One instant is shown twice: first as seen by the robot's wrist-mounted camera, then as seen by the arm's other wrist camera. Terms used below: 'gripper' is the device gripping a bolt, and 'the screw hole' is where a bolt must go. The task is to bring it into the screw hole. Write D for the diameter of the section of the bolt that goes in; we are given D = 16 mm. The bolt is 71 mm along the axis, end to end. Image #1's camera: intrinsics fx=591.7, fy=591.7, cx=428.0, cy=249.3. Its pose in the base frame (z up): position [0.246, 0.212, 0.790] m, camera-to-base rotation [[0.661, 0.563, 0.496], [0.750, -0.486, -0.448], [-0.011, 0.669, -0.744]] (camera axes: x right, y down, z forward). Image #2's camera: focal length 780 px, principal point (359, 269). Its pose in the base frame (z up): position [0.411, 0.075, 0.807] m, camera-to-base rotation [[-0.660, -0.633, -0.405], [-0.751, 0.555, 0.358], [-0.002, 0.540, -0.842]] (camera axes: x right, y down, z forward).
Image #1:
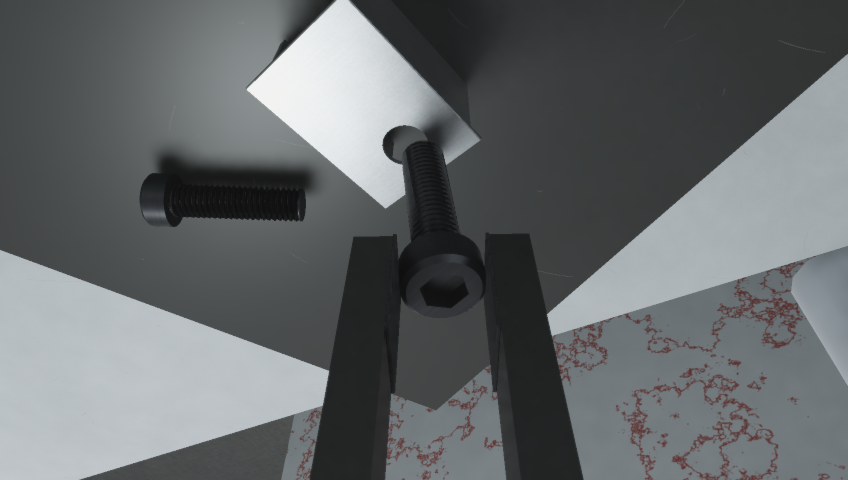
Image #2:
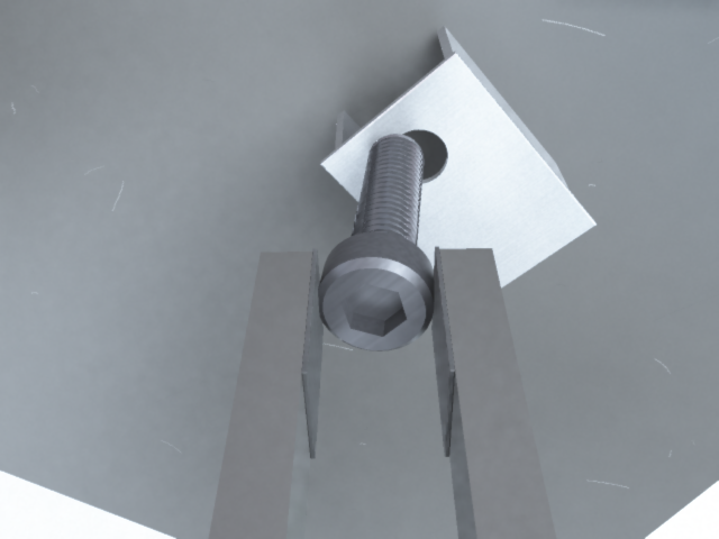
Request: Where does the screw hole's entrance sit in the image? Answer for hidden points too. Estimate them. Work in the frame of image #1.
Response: (405, 145)
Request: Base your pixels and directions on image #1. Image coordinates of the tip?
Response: (422, 158)
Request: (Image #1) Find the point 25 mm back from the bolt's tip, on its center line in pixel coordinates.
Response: (429, 196)
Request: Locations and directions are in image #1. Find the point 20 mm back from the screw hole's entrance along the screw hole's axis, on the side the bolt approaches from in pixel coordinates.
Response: (403, 176)
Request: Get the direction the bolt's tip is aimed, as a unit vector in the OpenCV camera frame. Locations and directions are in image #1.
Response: [-0.09, -0.64, 0.76]
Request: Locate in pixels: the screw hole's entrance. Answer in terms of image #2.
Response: (418, 157)
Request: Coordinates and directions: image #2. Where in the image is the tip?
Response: (396, 158)
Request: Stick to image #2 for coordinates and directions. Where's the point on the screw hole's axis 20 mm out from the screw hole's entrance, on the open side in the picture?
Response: (422, 188)
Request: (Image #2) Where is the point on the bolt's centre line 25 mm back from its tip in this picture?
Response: (390, 201)
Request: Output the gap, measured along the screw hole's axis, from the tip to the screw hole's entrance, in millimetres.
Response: 5.1
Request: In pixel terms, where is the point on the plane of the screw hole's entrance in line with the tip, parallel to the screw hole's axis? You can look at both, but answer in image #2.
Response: (395, 150)
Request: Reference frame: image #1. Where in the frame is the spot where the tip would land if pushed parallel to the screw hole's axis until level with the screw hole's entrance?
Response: (422, 150)
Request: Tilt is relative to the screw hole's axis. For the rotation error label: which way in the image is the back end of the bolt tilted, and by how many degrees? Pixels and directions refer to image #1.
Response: Right, 6°
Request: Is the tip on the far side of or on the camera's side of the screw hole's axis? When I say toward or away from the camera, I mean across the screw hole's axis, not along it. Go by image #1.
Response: far side
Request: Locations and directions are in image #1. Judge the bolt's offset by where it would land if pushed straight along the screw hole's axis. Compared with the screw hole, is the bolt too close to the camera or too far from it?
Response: Too far
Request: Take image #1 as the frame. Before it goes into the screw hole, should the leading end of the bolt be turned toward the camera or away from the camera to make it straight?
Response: toward
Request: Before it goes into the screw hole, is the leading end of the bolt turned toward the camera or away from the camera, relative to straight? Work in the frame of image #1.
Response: away
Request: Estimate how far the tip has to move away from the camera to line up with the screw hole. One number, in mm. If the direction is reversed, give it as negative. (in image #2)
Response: 3.0
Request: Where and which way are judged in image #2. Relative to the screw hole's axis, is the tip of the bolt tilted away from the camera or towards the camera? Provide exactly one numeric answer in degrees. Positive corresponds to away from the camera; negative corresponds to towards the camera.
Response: -1
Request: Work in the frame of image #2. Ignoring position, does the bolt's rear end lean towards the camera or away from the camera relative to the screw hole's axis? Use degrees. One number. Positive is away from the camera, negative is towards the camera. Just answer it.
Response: 1
